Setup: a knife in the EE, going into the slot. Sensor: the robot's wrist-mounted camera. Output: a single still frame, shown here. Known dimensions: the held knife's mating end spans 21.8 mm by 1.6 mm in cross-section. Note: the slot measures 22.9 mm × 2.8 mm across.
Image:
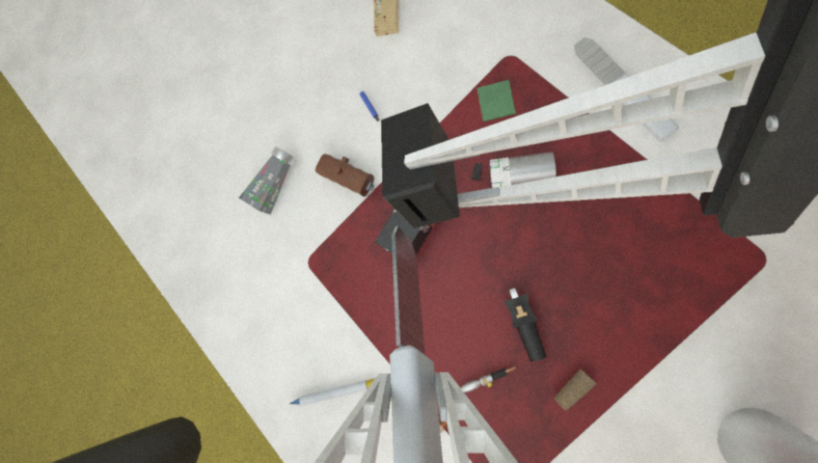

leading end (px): (403, 233)
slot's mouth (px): (416, 210)
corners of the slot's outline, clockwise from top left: (402, 200), (408, 198), (427, 220), (422, 221)
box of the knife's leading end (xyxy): [396, 225, 411, 241]
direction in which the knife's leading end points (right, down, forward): [-0.07, -0.79, 0.61]
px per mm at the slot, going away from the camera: 1.1
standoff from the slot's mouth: 10.5 mm
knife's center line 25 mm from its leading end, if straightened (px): (406, 284)
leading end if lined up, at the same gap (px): (417, 230)
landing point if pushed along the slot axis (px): (403, 214)

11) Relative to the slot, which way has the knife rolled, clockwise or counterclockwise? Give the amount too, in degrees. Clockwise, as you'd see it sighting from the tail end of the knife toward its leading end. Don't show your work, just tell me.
counterclockwise, 2 degrees

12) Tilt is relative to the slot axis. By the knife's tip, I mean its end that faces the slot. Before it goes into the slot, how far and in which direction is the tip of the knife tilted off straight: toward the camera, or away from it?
11° away from the camera

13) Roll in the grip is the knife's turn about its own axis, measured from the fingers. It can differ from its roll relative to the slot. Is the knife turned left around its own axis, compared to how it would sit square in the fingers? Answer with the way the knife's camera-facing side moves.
yes

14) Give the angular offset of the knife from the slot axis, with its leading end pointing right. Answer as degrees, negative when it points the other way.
-1
